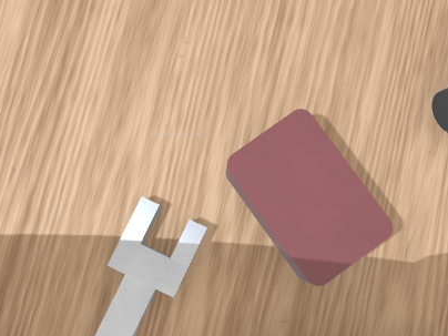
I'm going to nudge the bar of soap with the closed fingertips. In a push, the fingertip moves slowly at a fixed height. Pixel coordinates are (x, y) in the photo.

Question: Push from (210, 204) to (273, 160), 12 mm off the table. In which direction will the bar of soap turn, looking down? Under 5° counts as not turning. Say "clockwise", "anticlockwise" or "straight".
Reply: clockwise
